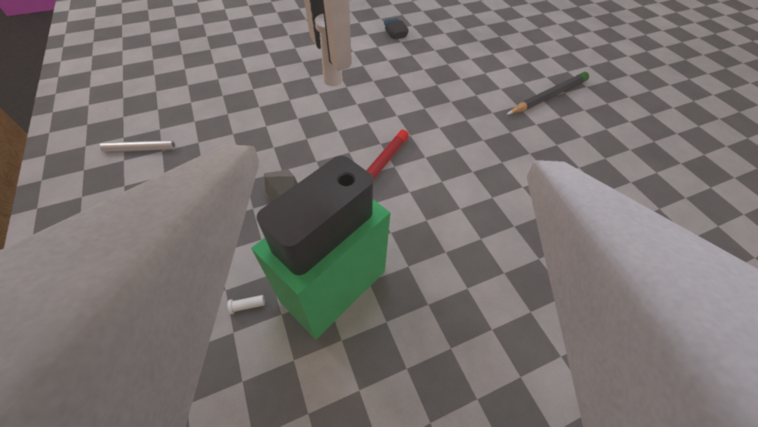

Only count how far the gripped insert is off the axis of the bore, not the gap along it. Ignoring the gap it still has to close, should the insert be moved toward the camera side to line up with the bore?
Yes

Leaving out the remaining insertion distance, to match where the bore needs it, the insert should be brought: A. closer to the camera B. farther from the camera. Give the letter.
A

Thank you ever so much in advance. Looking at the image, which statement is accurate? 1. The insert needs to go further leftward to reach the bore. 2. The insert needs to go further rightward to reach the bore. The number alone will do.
2

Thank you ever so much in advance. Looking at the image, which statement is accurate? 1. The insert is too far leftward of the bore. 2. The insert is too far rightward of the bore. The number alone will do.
1
